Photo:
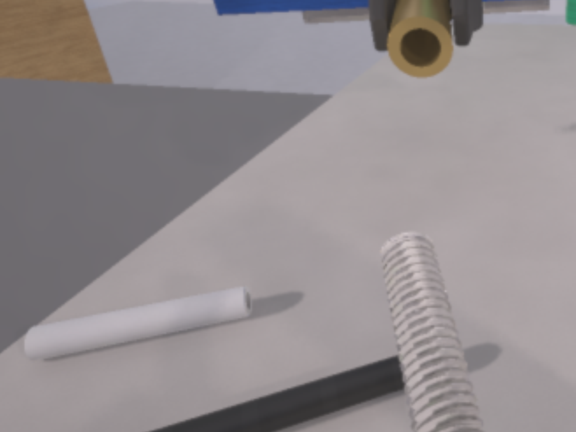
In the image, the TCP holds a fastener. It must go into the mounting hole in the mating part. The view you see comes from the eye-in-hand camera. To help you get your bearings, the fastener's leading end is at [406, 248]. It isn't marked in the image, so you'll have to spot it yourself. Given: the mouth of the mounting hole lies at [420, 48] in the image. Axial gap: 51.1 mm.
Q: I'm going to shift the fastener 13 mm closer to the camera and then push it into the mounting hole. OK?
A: Not yet. Swing the fastener's back end 12° left and 7° closer to the camera, pivoting on its tip. Then make that move, and push it straight in.
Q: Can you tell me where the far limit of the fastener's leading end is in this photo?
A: [405, 265]
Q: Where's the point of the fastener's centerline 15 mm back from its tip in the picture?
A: [426, 333]
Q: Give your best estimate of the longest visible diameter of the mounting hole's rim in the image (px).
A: 42
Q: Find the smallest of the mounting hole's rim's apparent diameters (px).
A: 38
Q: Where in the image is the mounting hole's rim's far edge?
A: [419, 66]
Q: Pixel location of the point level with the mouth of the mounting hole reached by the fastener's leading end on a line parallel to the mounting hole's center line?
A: [416, 102]
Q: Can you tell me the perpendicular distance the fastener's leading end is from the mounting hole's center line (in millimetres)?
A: 13
